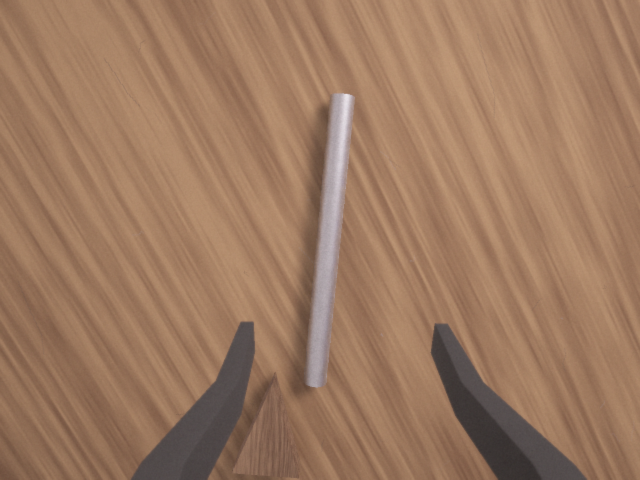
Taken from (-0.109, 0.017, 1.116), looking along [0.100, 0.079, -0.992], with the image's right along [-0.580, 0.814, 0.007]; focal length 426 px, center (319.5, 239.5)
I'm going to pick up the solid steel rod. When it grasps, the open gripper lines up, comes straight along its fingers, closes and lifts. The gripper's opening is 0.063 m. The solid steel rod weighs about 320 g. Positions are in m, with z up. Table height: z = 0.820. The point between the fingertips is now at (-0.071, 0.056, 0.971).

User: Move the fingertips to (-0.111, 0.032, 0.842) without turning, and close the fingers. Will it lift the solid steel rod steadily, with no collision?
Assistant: No.
